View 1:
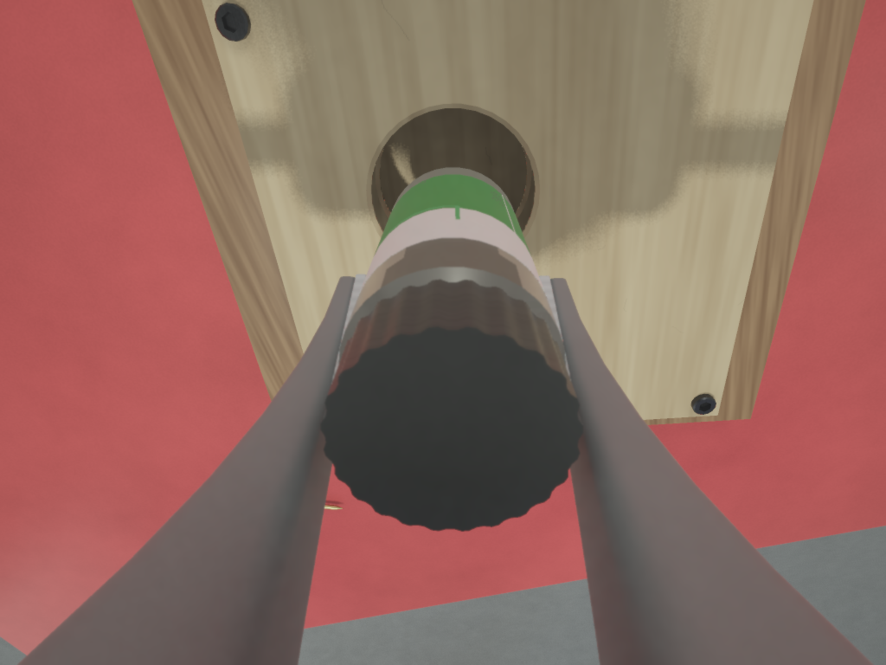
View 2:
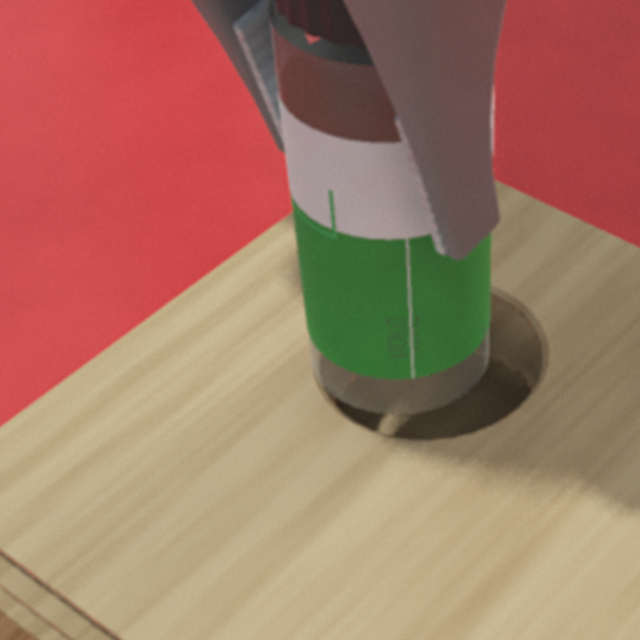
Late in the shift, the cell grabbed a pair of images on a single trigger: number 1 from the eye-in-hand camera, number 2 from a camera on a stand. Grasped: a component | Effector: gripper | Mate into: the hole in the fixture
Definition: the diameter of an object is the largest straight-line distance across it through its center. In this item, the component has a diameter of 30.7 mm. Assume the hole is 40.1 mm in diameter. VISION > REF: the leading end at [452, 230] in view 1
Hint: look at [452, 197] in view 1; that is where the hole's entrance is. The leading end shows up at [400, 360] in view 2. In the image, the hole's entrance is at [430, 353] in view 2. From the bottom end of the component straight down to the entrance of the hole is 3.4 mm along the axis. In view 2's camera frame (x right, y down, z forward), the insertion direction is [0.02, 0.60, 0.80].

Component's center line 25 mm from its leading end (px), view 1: [452, 267]
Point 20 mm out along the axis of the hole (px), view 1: [452, 225]
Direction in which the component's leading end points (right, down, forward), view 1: [0.02, -0.48, 0.88]
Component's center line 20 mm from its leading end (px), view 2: [395, 267]
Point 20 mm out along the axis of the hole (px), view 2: [423, 265]
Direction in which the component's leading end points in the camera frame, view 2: [-0.02, 0.63, 0.78]
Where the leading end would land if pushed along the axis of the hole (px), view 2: [402, 374]
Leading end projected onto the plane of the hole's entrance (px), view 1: [452, 225]
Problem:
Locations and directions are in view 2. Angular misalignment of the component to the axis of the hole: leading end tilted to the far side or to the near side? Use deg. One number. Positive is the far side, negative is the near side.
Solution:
-1.8
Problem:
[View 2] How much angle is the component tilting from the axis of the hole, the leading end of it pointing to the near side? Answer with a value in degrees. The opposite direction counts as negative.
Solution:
1.8
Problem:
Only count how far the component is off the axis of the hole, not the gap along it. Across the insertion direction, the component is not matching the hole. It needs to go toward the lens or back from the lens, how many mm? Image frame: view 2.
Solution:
Back from the lens, 4.7 mm.
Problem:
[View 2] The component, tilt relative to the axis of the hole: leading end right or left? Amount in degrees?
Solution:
2.2 degrees left
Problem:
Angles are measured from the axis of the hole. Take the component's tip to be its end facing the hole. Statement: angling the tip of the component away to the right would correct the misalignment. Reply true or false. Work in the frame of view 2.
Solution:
true
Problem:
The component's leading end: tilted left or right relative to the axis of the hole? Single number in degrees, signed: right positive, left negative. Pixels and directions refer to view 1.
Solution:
-0.1
